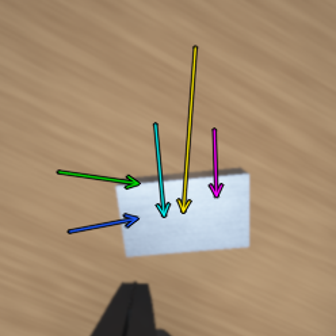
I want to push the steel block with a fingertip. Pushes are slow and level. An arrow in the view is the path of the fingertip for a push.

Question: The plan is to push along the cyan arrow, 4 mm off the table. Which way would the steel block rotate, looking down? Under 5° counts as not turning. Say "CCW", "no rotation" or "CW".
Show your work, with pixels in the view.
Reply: The push goes from (155, 124) to (164, 215).
In the view, it goes mostly down.
The center of mass is at (183, 211).
The push's line passes left of the center of mass.
Pushing down, left of the center of mass, turns it counterclockwise.
Answer: CCW
